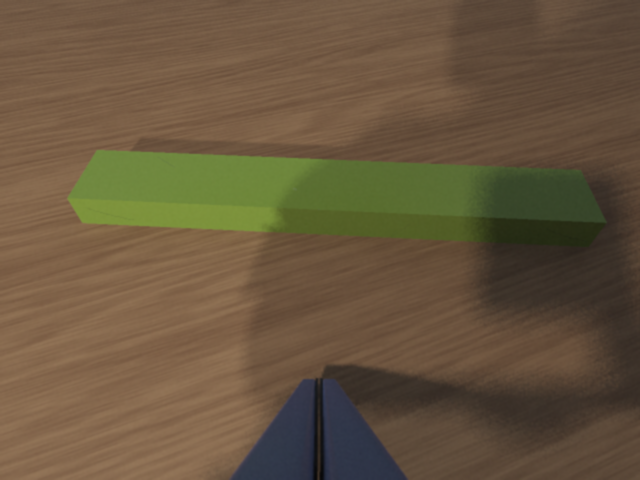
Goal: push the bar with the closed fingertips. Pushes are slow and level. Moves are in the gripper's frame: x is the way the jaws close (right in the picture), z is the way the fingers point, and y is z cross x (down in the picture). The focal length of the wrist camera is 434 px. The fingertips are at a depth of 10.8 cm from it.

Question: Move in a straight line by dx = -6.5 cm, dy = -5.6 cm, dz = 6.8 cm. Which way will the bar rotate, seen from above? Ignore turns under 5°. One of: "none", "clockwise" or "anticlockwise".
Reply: clockwise

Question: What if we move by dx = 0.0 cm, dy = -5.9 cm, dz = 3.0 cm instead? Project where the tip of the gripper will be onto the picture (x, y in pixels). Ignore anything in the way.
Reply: (319, 153)
